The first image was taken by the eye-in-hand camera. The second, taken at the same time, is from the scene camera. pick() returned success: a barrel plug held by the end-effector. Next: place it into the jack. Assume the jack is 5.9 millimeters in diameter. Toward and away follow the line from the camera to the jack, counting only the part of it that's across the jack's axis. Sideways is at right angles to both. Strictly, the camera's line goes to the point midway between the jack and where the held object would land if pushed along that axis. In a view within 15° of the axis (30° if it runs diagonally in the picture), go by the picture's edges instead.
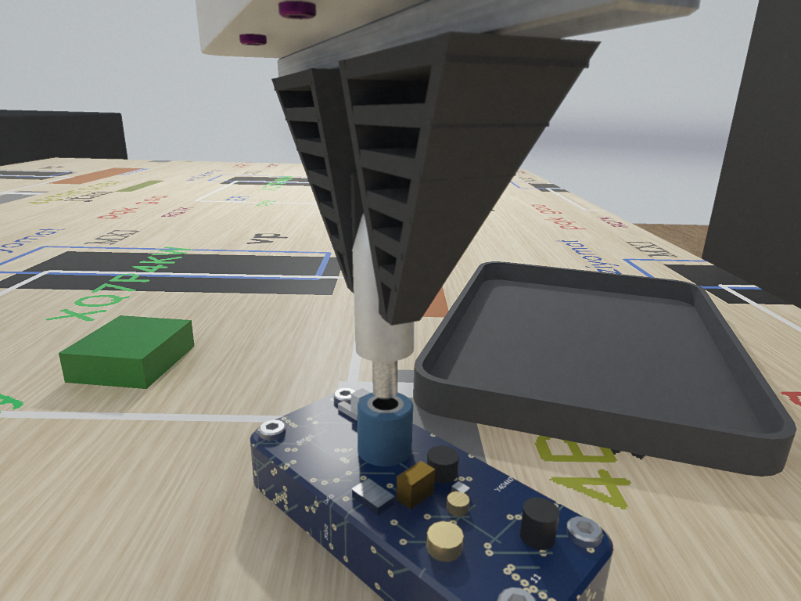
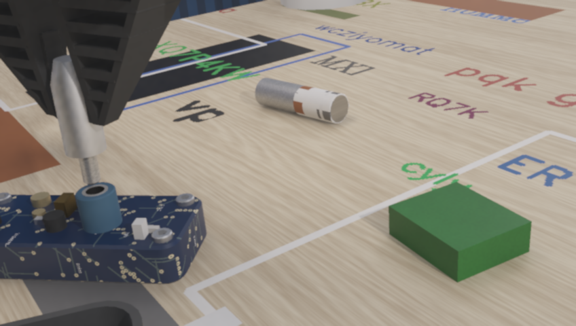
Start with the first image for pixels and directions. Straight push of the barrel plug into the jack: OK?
No. Move the barrel plug 1 mm farther from the camera. Then slide it straight in.
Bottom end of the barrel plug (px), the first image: [385, 395]
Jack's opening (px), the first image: [385, 403]
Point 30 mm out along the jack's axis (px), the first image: [387, 274]
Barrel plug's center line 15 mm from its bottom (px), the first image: [384, 331]
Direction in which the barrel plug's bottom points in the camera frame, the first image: [0.00, 0.94, 0.33]
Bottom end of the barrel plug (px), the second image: [92, 182]
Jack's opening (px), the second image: [95, 190]
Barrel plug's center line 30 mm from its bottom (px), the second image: [74, 90]
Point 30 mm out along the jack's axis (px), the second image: [74, 100]
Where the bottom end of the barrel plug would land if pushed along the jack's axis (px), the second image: [94, 189]
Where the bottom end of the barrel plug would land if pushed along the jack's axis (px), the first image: [385, 405]
